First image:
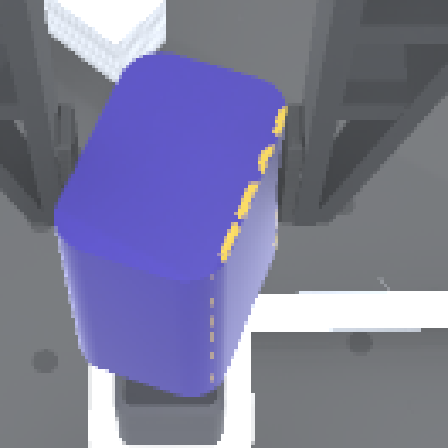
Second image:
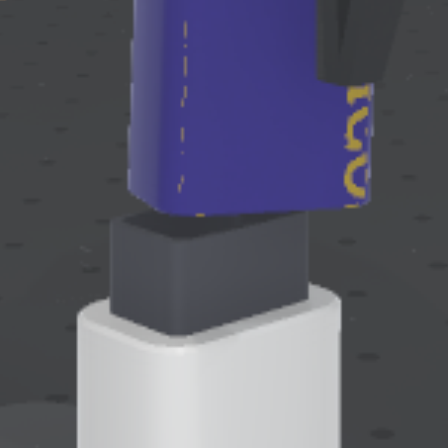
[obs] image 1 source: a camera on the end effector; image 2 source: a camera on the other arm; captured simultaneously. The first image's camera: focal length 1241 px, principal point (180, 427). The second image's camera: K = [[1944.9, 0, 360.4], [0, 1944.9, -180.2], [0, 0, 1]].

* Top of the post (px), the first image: (170, 334)
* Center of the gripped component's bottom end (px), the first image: (178, 292)
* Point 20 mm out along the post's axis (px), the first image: (168, 251)
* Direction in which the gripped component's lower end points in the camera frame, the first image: [0.02, 0.41, 0.91]
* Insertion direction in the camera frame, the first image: [0.00, 0.35, 0.94]
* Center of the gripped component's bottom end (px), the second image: (248, 196)
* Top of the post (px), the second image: (210, 214)
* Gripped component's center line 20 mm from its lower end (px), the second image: (254, 22)
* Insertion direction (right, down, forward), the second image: [-0.01, 1.00, 0.07]
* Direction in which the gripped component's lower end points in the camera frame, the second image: [-0.04, 1.00, 0.01]
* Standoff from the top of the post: 1.4 mm
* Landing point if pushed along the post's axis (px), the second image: (248, 208)
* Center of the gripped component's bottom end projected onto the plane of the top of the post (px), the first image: (178, 297)
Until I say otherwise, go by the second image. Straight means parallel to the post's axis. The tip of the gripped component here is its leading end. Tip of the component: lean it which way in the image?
Right
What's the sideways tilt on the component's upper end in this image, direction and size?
Right, 2°
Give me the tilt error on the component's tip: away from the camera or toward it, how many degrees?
Toward the camera, 3°
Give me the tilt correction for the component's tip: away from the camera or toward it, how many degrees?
Away from the camera, 3°
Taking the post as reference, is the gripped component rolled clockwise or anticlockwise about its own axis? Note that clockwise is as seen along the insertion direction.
Clockwise
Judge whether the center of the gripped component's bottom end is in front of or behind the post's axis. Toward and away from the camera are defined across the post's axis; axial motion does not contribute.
Behind
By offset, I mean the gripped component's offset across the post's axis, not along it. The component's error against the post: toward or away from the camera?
Away
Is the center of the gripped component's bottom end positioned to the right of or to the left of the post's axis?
Right
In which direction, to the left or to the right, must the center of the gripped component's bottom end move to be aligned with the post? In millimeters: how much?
Left, 4.3 mm
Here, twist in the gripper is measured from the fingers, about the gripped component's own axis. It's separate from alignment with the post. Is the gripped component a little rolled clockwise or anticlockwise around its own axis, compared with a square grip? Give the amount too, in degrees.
Clockwise, 21 deg
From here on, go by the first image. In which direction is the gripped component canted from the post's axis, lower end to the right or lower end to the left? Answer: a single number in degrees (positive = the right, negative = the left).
1
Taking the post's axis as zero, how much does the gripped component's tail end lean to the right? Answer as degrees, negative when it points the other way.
-1
